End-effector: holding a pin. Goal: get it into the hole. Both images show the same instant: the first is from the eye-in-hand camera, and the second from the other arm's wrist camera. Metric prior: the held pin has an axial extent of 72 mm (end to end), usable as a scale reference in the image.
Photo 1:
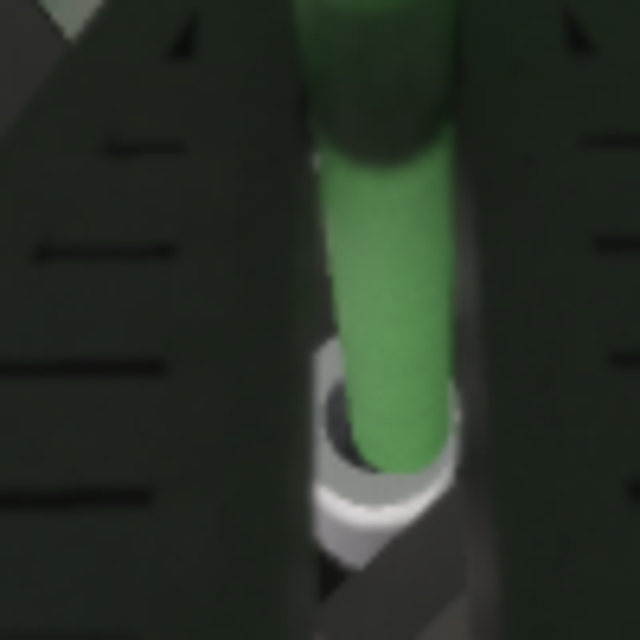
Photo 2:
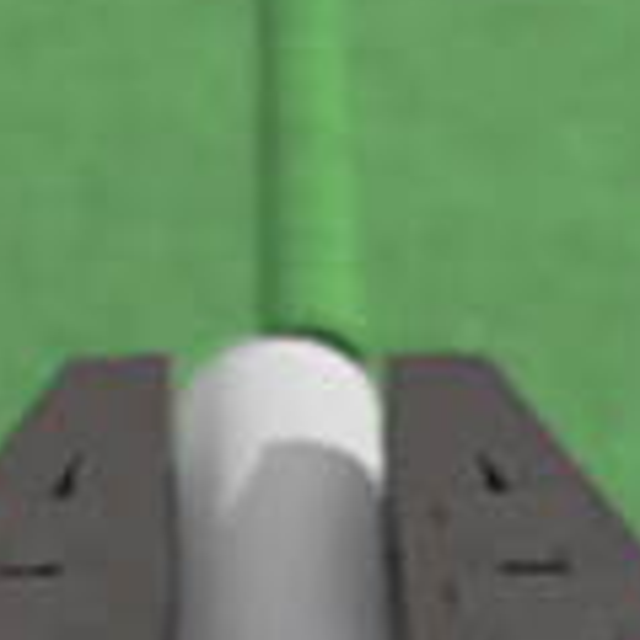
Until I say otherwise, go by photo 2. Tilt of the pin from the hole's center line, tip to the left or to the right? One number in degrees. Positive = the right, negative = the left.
0
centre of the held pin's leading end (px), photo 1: (401, 421)
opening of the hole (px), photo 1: (375, 415)
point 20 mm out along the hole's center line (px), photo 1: (372, 323)
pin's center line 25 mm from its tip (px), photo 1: (393, 302)
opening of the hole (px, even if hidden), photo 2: (278, 416)
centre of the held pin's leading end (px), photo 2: (312, 362)
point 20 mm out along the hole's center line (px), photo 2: (273, 132)
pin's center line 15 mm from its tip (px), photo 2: (304, 151)
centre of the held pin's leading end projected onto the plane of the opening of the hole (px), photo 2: (314, 422)
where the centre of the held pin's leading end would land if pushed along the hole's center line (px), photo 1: (401, 436)
